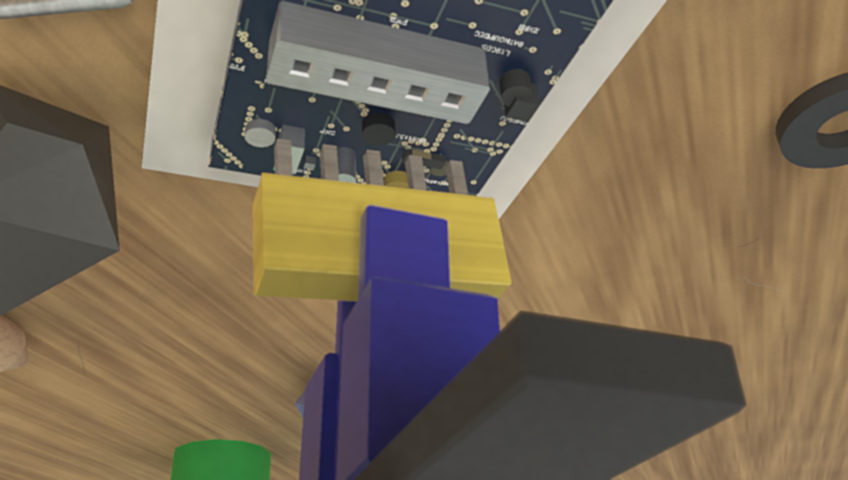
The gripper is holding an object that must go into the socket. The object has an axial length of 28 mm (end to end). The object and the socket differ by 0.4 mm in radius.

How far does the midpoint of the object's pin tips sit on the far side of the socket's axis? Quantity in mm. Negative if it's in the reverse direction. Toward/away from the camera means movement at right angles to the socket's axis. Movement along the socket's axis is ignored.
-6.4
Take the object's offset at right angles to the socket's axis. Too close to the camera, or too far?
Too close.
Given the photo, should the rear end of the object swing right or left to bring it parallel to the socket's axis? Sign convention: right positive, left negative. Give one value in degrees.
-4.3
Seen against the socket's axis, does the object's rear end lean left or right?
Right
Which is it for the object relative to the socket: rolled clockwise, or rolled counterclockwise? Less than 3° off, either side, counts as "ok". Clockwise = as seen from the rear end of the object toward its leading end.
ok
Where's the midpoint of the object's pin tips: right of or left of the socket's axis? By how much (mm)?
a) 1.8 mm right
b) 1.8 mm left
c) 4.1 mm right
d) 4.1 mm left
b
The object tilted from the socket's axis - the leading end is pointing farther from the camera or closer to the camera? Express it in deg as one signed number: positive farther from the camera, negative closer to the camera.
-0.6
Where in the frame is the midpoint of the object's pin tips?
[371, 154]
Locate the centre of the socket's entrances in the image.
[379, 85]
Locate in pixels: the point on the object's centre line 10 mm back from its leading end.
[376, 200]
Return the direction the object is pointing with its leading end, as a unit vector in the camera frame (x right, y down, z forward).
[-0.12, -0.85, 0.52]
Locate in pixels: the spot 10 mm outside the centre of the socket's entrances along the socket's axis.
[380, 122]
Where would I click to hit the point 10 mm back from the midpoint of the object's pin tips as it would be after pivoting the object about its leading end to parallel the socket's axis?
[372, 200]
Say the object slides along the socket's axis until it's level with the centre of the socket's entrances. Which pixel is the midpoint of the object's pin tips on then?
[370, 62]
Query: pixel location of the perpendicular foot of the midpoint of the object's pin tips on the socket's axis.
[381, 176]
